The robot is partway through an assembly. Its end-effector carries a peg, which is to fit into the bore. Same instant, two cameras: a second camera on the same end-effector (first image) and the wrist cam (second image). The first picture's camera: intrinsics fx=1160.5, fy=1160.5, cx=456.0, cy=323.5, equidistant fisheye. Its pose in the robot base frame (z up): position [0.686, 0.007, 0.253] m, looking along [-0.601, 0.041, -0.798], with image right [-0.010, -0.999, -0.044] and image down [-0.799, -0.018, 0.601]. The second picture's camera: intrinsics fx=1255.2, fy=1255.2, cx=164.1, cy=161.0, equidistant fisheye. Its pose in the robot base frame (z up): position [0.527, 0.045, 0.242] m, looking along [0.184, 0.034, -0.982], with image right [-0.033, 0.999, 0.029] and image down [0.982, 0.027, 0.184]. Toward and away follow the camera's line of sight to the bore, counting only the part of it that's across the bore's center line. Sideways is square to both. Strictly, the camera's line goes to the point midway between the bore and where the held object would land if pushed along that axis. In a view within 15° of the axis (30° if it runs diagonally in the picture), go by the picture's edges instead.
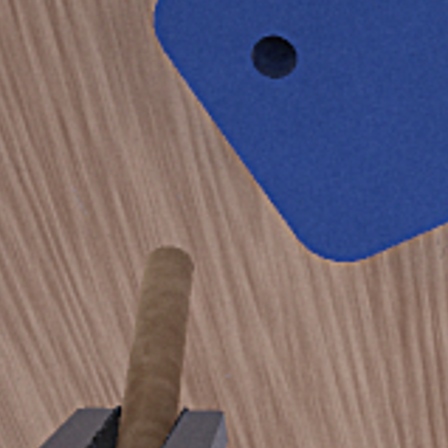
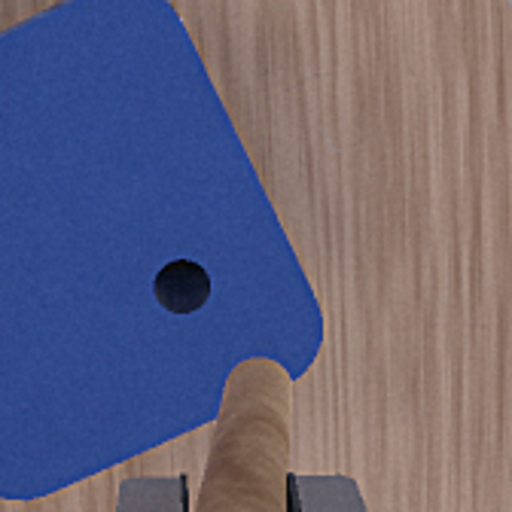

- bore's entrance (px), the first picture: [274, 57]
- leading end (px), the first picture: [169, 266]
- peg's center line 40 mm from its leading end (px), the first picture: [146, 443]
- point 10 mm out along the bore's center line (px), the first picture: [265, 77]
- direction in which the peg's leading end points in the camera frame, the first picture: [-0.10, -0.66, 0.75]
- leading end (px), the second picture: [259, 390]
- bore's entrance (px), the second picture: [182, 286]
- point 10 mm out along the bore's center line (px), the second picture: [184, 303]
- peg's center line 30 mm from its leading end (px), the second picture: [246, 475]
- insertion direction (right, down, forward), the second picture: [-0.03, -0.18, 0.98]
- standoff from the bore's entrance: 0.0682 m
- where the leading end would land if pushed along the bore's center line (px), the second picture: [219, 249]
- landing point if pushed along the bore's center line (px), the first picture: [248, 87]
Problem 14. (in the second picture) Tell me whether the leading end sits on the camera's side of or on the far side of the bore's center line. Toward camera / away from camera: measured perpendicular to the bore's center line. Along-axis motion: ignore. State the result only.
camera's side
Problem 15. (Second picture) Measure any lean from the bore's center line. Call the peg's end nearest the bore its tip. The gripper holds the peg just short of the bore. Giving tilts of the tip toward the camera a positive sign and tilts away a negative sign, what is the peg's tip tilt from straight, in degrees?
-6°
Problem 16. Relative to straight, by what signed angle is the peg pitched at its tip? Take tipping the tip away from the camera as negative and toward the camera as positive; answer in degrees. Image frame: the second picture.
-6°
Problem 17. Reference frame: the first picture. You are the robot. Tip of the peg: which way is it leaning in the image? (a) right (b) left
b
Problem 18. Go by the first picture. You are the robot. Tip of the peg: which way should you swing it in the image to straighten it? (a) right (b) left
a
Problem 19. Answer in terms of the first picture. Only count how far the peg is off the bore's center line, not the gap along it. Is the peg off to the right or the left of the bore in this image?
The left
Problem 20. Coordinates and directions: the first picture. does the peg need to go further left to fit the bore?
no
